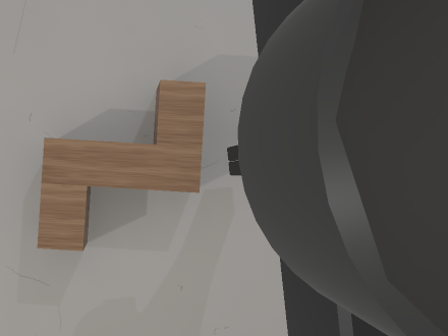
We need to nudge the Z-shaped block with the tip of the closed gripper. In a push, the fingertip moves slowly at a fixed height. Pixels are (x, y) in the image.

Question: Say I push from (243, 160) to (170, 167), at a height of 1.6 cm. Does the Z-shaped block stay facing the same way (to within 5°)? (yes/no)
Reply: yes
